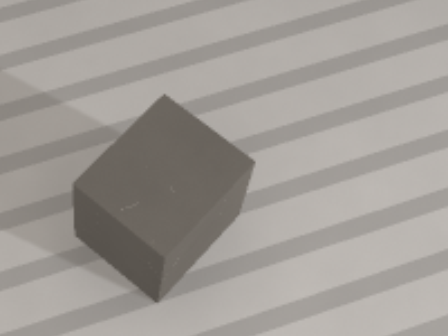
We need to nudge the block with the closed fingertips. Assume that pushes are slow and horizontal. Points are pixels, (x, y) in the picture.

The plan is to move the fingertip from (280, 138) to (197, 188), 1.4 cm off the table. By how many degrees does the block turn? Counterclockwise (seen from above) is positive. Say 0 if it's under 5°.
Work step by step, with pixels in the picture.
In the picture, it goes mostly left.
The center of mass is at (160, 200). Projected to the push's height, it's at (159, 210).
The push's line passes through the center of mass.
Pushing left, through the center of mass, slides it with almost no turn.
Answer: 0
